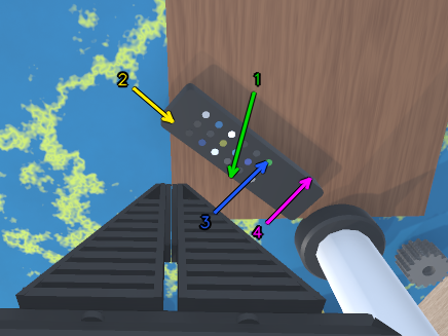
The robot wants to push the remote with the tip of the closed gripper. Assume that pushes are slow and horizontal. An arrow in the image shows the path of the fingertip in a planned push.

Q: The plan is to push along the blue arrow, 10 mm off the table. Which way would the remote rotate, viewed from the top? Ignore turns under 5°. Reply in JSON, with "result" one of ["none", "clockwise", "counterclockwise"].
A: {"result": "counterclockwise"}
